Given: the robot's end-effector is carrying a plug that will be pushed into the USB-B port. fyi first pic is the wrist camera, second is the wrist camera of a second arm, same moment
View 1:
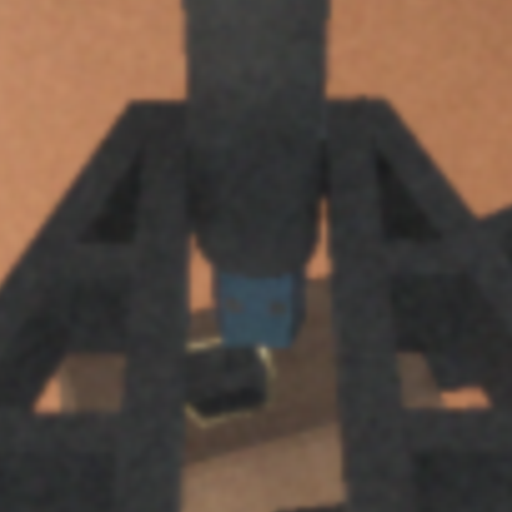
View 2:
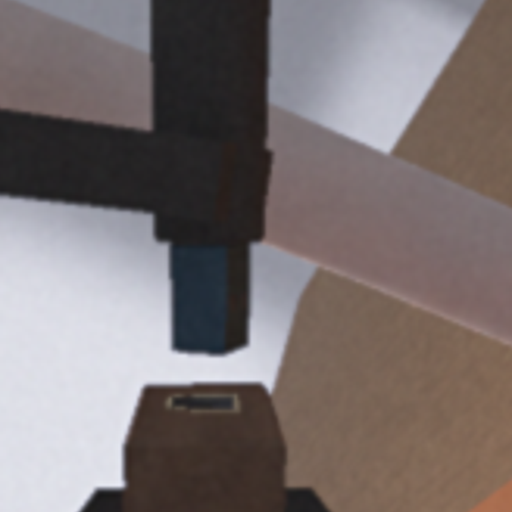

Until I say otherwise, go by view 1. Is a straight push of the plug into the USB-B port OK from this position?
No. Twist the plug 23° counterclockwise, as seen from its rear end. Move the plug 3.4 mm left and 1.8 mm towards the camera. Then guide it straight in.
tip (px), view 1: (259, 314)
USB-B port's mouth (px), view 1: (221, 378)
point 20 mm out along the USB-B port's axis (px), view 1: (216, 233)
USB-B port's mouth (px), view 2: (202, 402)
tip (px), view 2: (208, 350)
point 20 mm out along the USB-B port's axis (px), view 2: (203, 232)
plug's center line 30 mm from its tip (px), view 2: (209, 63)
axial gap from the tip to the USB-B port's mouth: 7.0 mm
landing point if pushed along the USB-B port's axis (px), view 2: (208, 409)
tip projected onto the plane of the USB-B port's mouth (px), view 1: (259, 361)
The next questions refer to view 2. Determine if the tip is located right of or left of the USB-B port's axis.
right
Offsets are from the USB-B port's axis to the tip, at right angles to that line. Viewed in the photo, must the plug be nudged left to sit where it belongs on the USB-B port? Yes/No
Yes
